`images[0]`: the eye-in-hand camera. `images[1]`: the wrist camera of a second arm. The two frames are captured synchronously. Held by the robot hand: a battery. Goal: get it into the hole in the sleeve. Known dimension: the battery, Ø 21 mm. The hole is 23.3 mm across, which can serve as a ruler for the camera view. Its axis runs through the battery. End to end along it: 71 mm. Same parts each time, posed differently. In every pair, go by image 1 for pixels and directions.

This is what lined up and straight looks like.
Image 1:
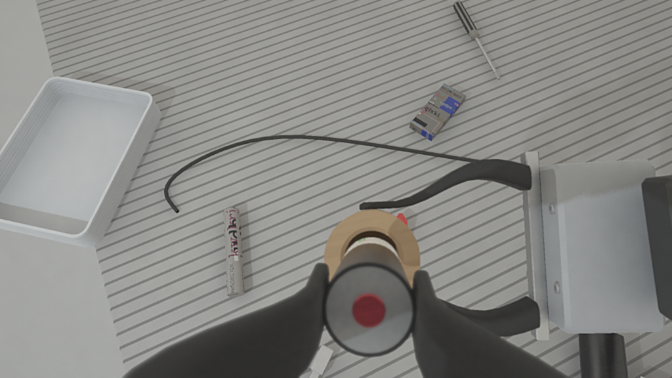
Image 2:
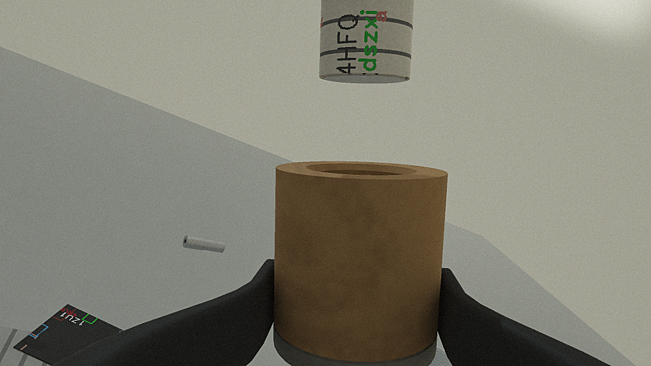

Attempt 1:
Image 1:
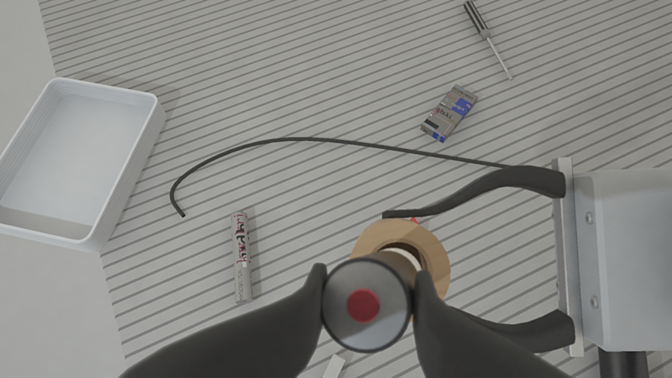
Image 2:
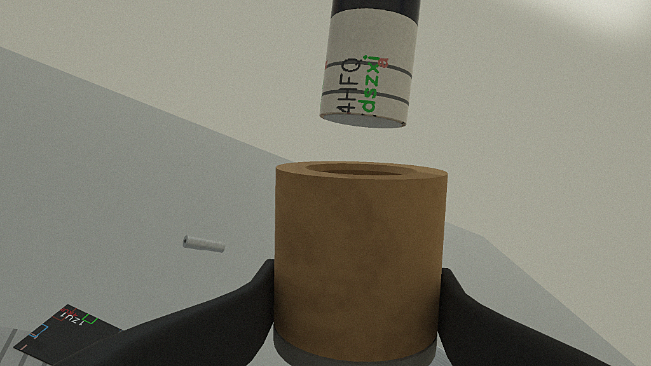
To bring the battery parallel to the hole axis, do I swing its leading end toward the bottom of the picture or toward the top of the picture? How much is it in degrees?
4.0° up

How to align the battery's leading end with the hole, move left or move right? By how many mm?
2 mm right

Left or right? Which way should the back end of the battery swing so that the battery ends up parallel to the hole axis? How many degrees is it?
7.7° right

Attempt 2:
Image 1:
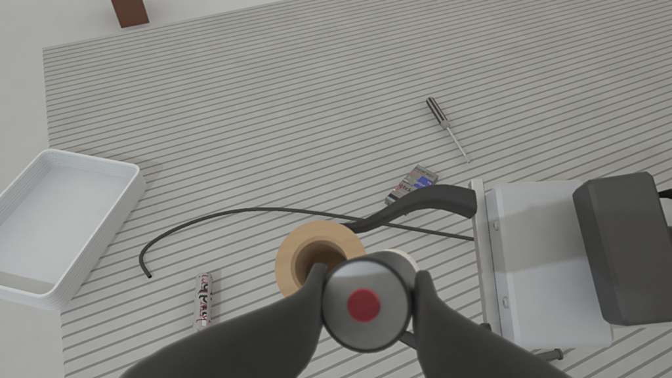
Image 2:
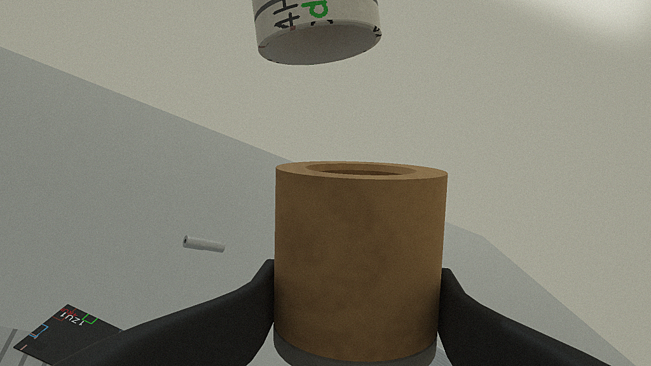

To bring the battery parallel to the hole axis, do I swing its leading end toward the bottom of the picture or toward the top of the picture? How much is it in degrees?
9.7° down

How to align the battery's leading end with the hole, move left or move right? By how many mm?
29 mm left

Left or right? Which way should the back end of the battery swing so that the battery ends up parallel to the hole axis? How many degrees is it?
8.1° right

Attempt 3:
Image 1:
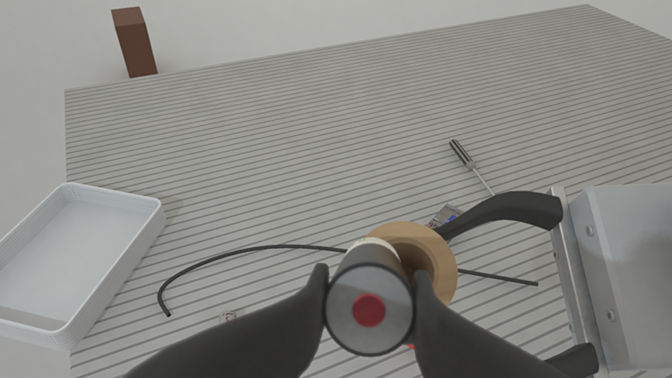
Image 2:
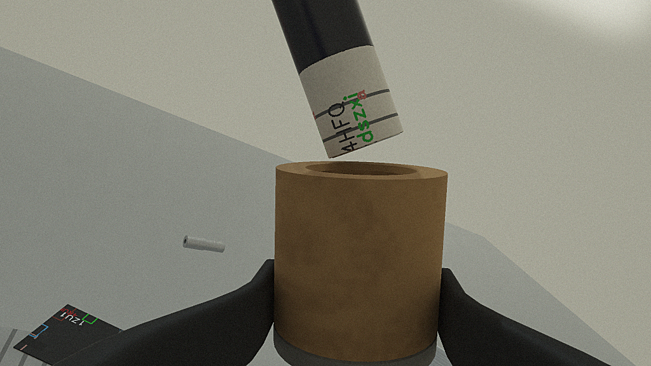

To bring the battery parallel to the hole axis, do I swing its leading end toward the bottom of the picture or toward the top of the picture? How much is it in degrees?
21.9° down

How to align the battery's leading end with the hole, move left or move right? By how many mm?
12 mm right

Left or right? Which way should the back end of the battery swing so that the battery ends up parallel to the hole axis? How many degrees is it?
1.8° right
